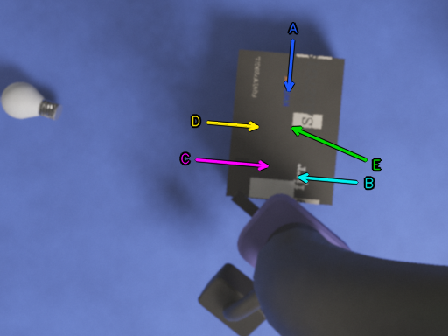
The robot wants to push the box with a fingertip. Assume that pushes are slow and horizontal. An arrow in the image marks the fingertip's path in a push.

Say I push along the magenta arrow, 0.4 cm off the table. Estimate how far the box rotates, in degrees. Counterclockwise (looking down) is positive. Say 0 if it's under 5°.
31
